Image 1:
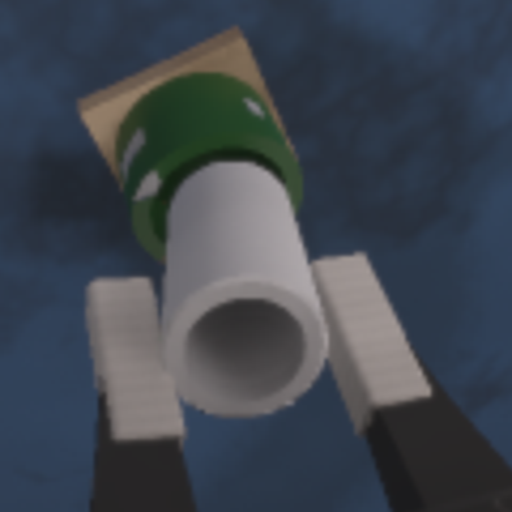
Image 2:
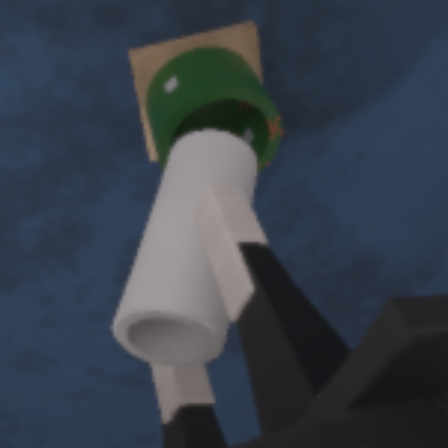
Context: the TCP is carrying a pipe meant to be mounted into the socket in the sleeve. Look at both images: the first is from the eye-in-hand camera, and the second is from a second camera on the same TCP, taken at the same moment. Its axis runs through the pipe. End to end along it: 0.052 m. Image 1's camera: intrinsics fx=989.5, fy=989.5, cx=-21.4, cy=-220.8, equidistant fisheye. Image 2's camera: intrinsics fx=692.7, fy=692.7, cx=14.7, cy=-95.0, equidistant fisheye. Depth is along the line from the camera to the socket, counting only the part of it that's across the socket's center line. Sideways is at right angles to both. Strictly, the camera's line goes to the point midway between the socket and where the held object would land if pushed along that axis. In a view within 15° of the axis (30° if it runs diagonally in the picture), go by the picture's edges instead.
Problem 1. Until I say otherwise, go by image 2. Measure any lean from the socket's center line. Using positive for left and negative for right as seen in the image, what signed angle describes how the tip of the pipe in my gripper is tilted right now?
-22°
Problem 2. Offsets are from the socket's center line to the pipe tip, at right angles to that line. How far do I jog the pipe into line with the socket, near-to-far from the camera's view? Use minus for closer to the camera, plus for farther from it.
+2 mm
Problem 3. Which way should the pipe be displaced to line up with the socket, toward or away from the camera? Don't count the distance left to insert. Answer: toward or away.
away
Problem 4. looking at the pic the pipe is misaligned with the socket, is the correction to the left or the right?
to the right
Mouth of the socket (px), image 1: (219, 205)
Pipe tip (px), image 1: (229, 218)
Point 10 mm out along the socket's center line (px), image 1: (231, 237)
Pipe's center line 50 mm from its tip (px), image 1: (243, 344)
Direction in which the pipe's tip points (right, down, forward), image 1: [0.20, 0.09, 0.98]
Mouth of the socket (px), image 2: (220, 142)
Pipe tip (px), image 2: (213, 163)
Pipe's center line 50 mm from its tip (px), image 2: (169, 332)
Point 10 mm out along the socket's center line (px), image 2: (229, 165)
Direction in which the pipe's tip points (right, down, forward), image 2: [0.37, -0.38, 0.85]
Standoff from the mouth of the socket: 9 mm
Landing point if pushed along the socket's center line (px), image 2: (205, 142)
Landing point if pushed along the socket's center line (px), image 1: (218, 188)
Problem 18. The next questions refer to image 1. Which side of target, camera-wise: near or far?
Near.
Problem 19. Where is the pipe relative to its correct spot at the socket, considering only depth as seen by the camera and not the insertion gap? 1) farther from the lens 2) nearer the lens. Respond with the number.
2
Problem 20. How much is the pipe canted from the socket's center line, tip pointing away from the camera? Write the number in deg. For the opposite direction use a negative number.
21
